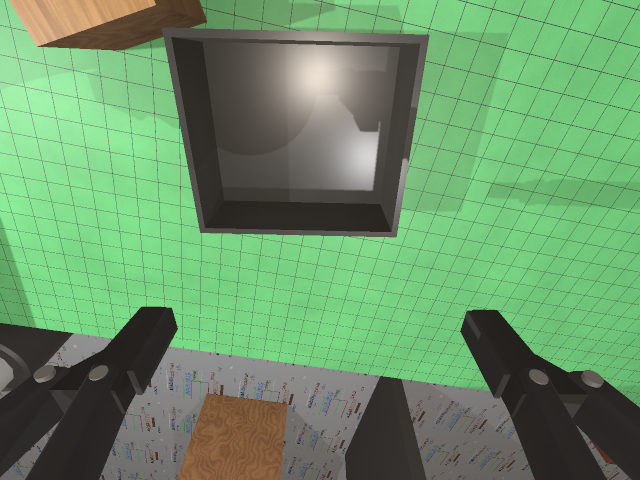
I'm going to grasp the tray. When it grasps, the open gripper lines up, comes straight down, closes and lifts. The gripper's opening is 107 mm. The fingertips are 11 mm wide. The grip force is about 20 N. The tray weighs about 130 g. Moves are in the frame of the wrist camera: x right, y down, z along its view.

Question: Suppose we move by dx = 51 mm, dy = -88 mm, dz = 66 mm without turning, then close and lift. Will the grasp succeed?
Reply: No.
